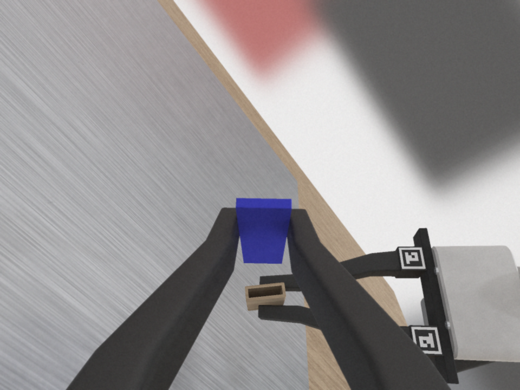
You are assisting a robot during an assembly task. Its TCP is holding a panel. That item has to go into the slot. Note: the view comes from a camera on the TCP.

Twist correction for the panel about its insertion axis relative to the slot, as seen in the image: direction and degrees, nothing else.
counterclockwise 7°

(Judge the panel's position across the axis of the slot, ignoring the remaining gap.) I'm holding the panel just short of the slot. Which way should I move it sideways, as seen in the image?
Right.

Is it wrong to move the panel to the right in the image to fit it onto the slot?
No

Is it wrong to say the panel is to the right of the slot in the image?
Yes

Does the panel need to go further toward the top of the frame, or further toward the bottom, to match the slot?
Further toward the bottom
